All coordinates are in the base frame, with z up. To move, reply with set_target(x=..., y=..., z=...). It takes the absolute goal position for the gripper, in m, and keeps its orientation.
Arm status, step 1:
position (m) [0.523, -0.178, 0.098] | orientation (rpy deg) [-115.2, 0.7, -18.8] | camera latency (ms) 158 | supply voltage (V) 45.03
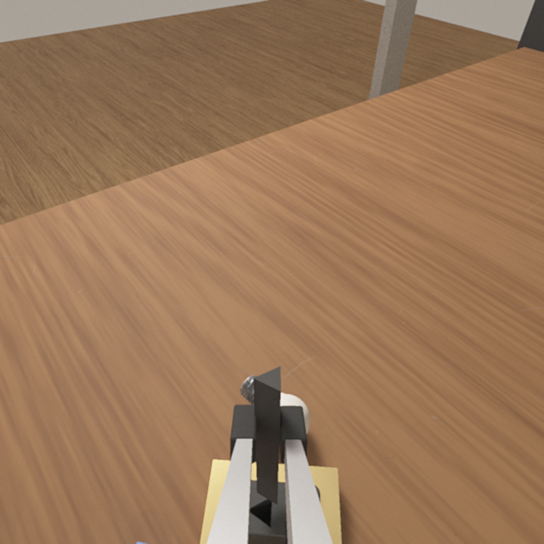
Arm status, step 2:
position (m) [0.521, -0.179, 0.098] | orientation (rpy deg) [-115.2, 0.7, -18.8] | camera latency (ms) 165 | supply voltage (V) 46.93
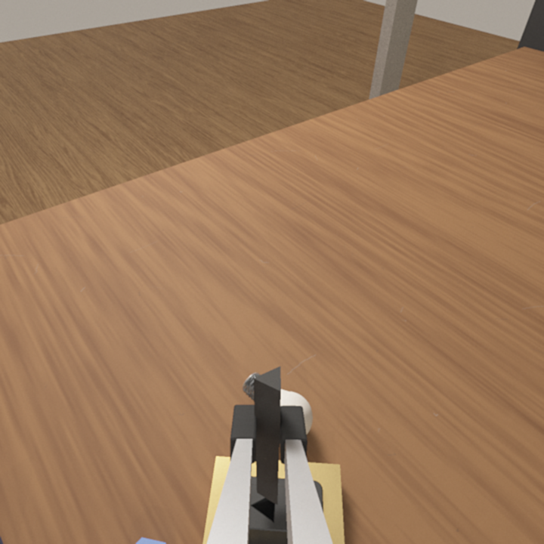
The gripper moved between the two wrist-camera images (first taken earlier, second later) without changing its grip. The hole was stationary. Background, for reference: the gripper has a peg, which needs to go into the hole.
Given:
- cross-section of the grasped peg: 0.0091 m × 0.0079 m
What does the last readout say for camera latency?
165 ms
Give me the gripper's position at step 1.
[0.523, -0.178, 0.098]
